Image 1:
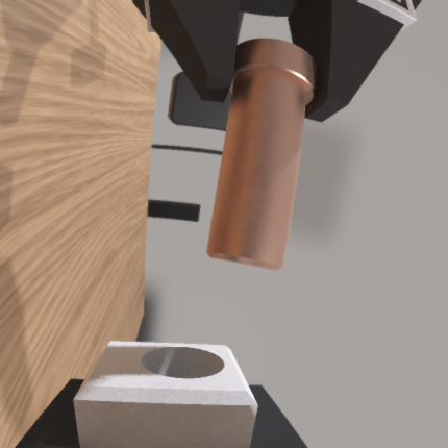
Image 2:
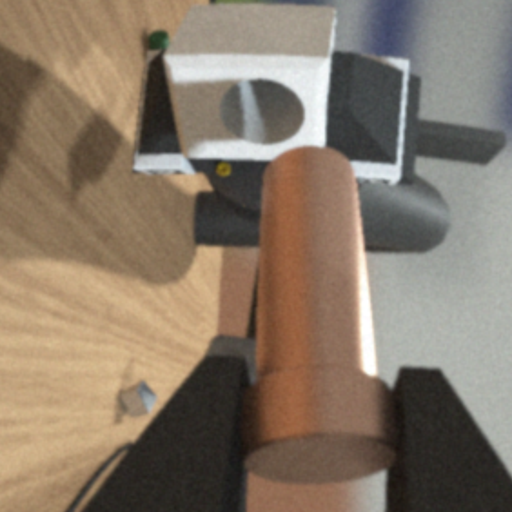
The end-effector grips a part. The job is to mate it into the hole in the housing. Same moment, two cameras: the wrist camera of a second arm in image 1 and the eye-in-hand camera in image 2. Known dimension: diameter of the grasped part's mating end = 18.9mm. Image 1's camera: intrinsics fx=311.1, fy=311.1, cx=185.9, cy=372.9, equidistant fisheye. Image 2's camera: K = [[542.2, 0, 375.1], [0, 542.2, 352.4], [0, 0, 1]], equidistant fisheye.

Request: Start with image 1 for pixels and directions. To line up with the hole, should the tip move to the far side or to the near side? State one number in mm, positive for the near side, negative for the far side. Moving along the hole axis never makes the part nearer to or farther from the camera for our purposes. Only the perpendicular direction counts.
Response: 5.2
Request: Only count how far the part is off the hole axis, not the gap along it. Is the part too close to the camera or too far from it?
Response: Too far
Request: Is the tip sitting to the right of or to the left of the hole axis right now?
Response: right
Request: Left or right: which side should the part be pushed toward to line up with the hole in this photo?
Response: left
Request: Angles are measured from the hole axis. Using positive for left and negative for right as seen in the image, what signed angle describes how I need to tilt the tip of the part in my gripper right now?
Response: -5°
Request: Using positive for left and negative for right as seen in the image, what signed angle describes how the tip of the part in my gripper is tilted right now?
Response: 5°
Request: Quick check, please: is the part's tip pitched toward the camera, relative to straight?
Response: Yes
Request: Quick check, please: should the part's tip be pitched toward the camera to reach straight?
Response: No
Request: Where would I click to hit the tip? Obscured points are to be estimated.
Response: (243,263)
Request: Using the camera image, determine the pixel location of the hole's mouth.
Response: (182,360)
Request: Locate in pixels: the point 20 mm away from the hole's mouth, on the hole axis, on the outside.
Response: (187,280)
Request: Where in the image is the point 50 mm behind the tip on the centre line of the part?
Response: (270,88)
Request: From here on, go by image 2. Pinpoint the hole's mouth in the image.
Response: (261,113)
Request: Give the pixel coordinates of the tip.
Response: (309,177)
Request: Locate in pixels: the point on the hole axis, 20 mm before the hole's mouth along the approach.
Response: (248,169)
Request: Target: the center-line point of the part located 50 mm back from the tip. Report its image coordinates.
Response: (317,401)
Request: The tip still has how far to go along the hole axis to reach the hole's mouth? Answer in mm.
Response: 24.7 mm
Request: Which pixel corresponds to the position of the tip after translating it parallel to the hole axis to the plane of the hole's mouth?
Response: (318,105)
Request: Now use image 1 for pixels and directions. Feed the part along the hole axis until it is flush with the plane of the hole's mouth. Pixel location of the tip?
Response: (233,358)
